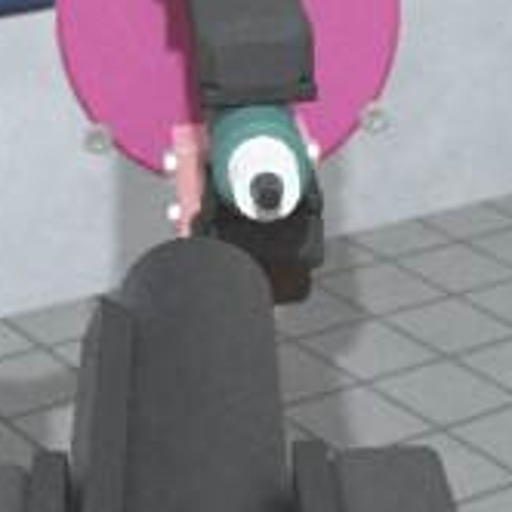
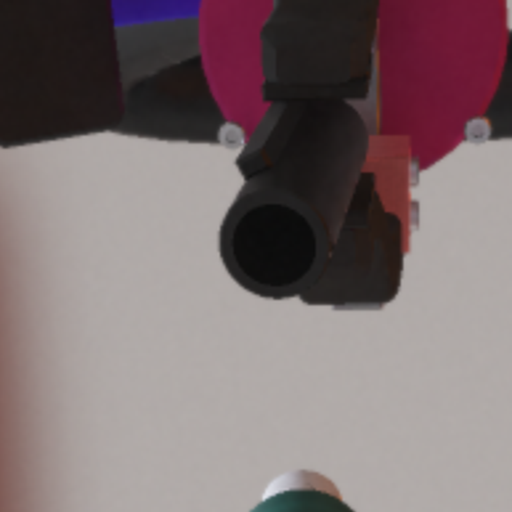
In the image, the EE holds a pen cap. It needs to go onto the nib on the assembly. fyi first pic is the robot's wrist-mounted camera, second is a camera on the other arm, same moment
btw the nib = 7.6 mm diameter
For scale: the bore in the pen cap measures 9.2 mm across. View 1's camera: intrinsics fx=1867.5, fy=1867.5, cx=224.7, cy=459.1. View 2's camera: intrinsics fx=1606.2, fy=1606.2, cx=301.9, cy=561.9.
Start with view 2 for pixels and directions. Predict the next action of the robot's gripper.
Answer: Swing the pen cap's tail end 7° left, pivoting on its leading end. Shift the pen cap 3.3 mm right and 8.3 mm farther from the camera. Then guide it straight on.
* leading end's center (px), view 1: (195, 307)
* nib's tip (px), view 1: (269, 200)
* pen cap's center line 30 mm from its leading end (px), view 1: (197, 499)
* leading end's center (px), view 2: (274, 245)
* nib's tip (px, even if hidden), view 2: (302, 483)
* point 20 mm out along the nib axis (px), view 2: (302, 399)
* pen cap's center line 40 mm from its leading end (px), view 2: (317, 151)
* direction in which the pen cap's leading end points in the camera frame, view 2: [-0.13, 0.48, -0.87]
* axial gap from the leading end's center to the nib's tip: 44.0 mm
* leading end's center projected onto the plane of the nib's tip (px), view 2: (266, 391)
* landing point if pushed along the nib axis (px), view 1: (184, 177)
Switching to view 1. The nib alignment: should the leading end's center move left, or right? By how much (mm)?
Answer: right, 8.6 mm
